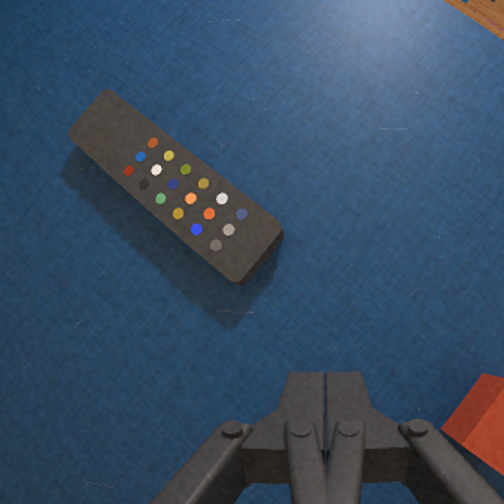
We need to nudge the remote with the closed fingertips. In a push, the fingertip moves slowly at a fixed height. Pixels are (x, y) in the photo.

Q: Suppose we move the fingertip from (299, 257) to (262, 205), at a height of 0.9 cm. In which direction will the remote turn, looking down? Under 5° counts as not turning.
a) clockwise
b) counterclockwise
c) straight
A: b
